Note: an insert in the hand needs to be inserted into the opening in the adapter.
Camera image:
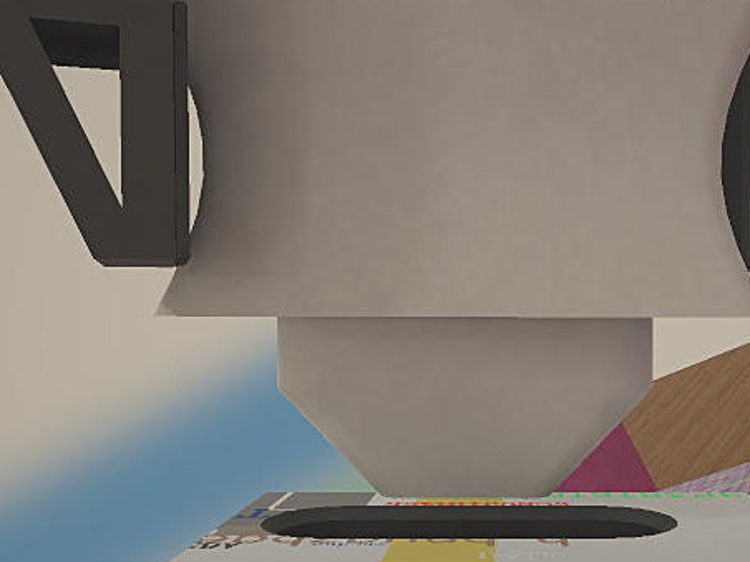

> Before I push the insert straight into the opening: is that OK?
Yes. It's lined up and straight, so push it straight in.
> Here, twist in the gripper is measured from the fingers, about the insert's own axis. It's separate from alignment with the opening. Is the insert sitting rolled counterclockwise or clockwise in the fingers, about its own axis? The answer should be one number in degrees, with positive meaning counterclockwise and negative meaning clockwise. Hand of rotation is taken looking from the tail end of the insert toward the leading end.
-20
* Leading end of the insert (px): (465, 493)
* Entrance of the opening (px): (470, 520)
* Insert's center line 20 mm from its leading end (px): (465, 236)
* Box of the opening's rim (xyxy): [273, 508, 664, 535]
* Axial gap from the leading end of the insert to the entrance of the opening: 2.2 mm
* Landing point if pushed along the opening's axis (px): (465, 522)
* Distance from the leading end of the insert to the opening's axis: 0.5 mm
